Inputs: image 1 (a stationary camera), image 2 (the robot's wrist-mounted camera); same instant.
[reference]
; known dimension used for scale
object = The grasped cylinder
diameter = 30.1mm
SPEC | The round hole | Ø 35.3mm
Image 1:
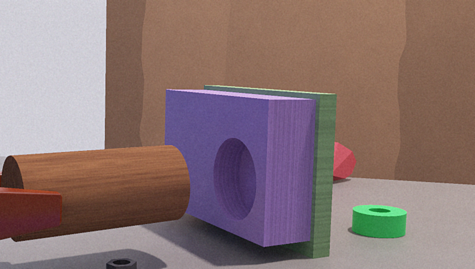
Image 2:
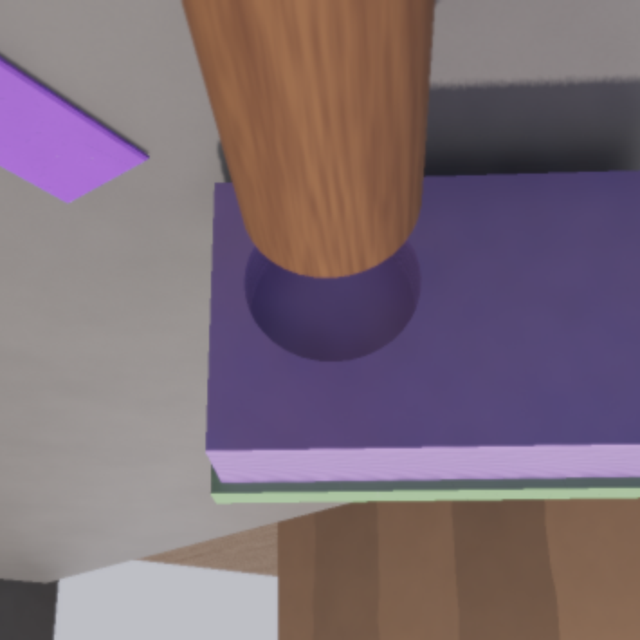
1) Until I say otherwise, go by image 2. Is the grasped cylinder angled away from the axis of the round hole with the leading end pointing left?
no

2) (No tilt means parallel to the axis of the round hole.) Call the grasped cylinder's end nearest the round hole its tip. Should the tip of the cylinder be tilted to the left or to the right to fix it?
The tip should be tilted to the left.

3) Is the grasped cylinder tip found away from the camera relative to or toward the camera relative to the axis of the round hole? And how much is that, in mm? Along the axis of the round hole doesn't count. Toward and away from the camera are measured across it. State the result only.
0 mm
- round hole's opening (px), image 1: (233, 179)
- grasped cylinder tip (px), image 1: (171, 182)
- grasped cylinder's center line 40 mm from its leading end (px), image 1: (74, 192)
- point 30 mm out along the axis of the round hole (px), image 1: (169, 183)
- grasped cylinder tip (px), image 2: (330, 197)
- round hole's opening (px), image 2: (332, 279)
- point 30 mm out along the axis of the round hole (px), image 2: (330, 192)
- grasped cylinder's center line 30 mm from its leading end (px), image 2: (316, 63)
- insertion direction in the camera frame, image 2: [0.05, 0.31, 0.95]
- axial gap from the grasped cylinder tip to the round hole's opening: 29 mm
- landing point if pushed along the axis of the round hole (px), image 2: (332, 281)
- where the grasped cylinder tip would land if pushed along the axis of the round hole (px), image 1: (233, 178)

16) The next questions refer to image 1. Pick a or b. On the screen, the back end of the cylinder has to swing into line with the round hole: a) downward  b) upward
b

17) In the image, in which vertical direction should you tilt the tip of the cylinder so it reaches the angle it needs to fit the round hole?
Down

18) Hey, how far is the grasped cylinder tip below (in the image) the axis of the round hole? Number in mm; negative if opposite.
0
